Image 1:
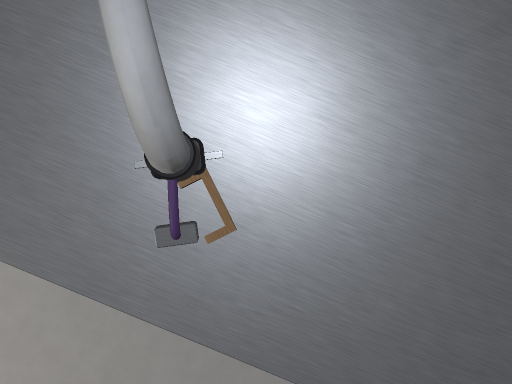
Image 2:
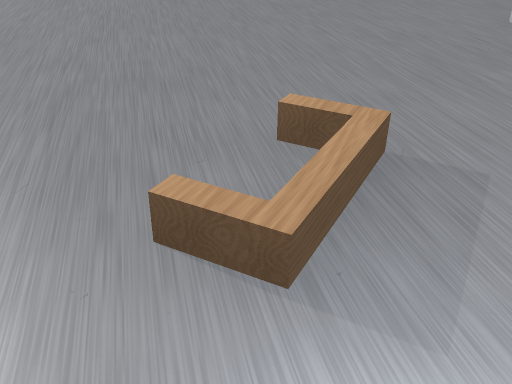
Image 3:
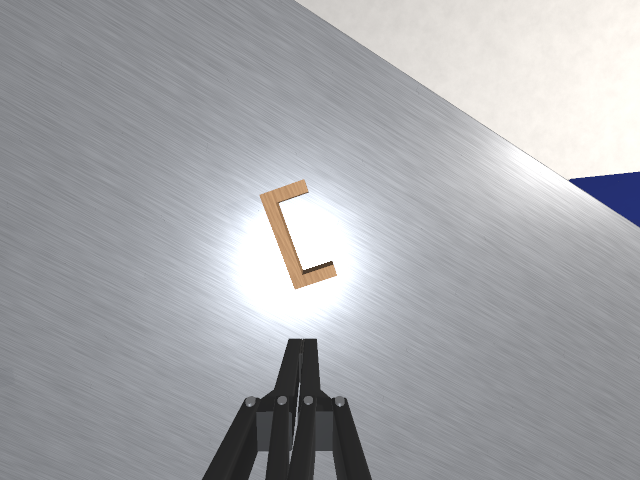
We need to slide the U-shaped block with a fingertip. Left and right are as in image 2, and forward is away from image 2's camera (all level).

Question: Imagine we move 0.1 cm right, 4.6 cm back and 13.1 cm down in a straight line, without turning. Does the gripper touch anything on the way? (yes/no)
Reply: no
